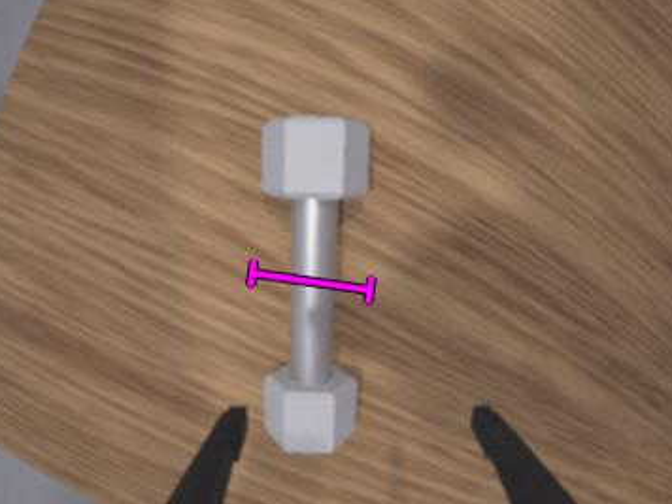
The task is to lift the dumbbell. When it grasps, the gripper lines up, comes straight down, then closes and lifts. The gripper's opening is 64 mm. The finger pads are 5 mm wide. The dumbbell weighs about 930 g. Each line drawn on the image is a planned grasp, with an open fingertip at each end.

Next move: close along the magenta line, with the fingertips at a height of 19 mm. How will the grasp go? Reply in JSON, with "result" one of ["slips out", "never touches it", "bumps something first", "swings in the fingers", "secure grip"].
{"result": "secure grip"}
